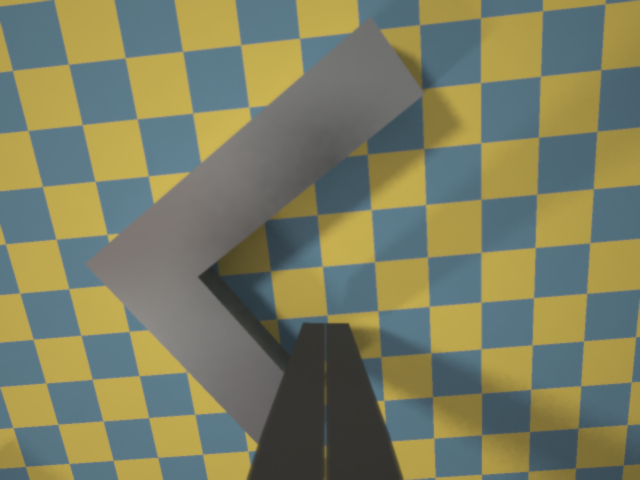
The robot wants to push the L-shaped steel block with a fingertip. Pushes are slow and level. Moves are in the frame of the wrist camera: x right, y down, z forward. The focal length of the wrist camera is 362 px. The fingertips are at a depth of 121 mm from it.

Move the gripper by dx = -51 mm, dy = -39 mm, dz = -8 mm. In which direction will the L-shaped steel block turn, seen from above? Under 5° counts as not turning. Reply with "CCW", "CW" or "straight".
CW
